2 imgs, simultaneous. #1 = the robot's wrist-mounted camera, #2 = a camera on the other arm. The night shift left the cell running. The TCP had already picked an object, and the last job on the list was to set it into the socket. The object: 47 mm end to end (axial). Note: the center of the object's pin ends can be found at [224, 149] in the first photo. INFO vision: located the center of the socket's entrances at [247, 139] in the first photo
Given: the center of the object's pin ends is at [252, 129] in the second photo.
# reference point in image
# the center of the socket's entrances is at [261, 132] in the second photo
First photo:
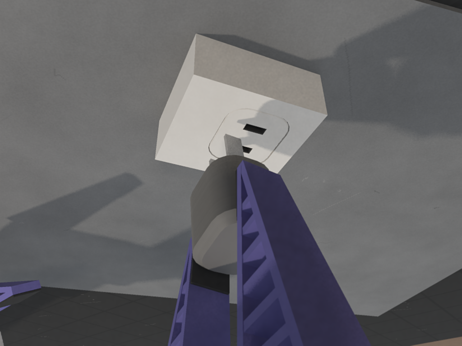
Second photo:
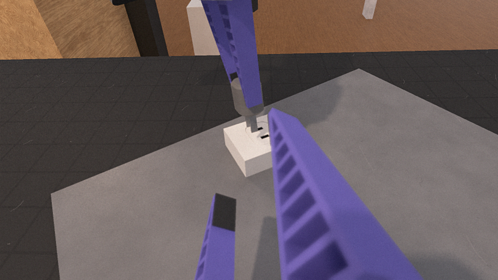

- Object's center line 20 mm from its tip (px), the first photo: [229, 186]
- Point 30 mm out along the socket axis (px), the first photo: [250, 204]
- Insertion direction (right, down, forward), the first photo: [-0.01, -0.81, 0.58]
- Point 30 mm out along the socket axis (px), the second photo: [261, 107]
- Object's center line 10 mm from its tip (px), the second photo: [250, 119]
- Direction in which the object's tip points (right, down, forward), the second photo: [0.14, 0.86, 0.49]
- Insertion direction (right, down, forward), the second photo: [0.04, 0.75, 0.66]
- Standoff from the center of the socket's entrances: 8.3 mm
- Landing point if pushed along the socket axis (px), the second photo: [252, 135]
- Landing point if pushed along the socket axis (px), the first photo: [224, 132]

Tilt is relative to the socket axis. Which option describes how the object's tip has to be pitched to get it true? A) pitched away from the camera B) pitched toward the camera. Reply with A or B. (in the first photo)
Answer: B

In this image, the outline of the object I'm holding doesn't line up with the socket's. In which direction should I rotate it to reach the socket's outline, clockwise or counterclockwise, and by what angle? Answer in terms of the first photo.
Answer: Counterclockwise, 5°.

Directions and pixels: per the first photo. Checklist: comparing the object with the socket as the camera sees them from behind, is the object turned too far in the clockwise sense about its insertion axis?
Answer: Yes

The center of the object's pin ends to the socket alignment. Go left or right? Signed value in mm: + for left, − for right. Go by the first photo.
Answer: -9.0

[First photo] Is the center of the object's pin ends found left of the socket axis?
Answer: Yes

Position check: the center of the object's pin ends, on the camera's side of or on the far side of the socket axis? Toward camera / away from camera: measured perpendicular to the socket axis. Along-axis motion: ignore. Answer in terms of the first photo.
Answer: Camera's side

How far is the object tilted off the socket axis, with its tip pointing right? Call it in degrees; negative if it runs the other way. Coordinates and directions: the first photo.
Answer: -5

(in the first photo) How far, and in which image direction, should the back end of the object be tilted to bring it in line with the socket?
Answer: 5° to the left
